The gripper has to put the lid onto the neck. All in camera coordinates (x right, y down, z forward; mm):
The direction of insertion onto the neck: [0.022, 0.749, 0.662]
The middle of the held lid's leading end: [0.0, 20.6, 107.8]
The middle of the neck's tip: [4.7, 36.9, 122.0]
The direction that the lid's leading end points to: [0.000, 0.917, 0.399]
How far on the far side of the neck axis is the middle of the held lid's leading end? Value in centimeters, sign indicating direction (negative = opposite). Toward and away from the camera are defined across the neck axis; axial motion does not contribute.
+0.02
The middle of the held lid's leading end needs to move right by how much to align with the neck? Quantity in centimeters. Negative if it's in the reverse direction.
+0.42
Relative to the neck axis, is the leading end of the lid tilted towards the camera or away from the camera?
Towards
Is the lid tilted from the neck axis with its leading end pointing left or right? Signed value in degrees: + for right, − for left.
-1.2
